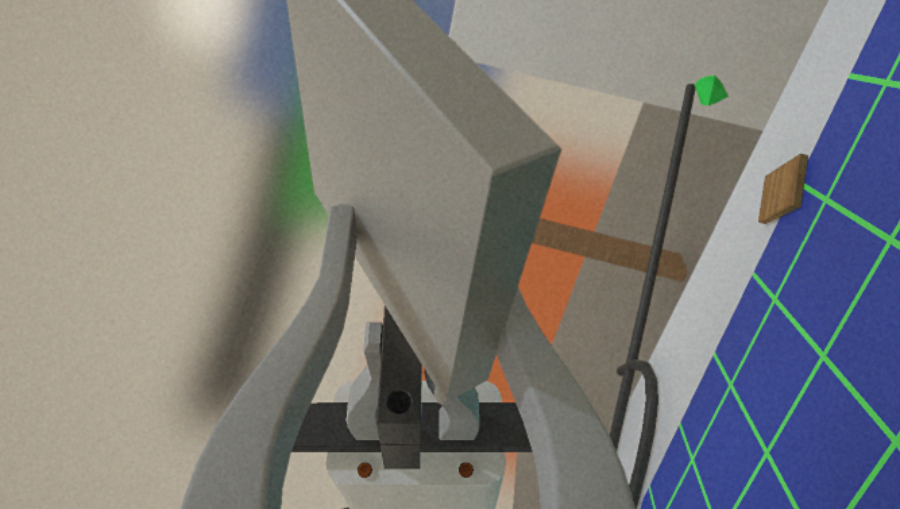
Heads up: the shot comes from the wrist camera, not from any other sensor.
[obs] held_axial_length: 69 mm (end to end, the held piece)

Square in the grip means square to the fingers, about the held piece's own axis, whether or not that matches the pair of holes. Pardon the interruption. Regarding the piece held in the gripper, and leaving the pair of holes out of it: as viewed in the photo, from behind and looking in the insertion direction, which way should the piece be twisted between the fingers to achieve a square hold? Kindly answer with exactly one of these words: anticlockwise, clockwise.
clockwise

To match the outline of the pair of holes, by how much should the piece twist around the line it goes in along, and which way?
Clockwise, 31°.

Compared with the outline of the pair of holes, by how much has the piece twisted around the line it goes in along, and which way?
Anticlockwise, 31°.

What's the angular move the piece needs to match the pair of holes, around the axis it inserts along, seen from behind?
31 degrees clockwise

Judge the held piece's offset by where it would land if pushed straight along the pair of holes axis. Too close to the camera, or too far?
Too close.

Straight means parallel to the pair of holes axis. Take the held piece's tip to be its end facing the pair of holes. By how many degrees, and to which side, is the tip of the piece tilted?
3° to the left

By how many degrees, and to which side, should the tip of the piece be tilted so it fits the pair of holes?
3° to the right

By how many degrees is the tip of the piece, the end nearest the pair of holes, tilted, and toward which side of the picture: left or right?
3° to the left

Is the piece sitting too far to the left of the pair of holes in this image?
Yes

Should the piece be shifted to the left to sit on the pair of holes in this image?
No
